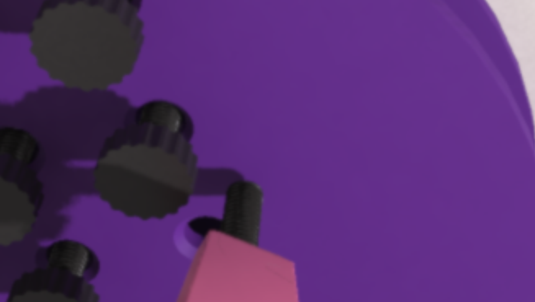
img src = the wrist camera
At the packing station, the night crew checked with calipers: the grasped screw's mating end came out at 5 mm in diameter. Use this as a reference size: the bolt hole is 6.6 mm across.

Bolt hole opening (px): (206, 239)
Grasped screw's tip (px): (244, 193)
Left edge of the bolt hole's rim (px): (182, 236)
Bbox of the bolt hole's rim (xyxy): [182, 221, 230, 256]
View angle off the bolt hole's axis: 45 degrees
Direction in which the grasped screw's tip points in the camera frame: [-0.02, -0.55, 0.84]
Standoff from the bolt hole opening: 2.1 mm
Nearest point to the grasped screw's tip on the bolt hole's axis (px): (204, 250)
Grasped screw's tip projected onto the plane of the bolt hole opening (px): (246, 182)
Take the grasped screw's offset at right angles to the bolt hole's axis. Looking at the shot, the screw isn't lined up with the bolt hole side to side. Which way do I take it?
Left
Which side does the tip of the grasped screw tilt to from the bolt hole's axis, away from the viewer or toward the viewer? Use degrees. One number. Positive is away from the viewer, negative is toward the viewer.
-1
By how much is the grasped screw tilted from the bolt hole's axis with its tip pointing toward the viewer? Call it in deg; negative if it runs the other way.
+1
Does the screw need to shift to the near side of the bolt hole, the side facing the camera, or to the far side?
far
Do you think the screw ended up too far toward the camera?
Yes
